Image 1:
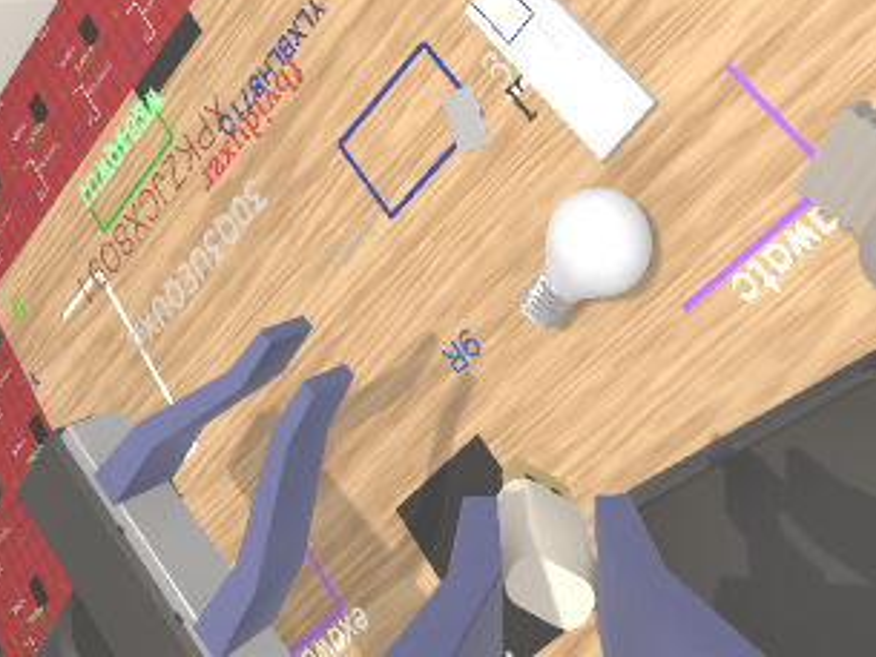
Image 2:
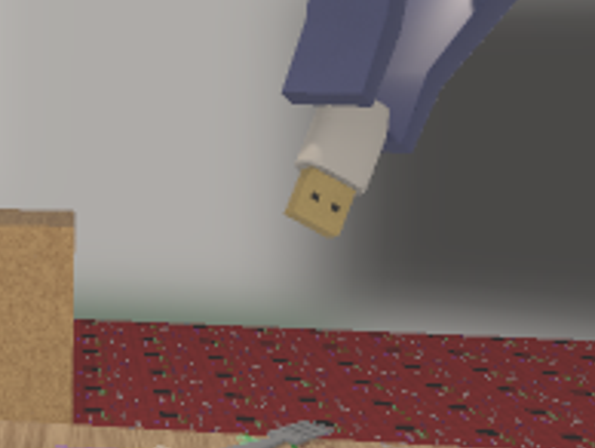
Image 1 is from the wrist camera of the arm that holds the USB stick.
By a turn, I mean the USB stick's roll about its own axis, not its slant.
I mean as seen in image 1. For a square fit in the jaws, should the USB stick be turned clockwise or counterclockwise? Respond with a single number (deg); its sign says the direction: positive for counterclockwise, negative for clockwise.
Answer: +29
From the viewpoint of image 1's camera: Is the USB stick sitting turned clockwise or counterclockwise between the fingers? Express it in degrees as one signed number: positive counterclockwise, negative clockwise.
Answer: -29
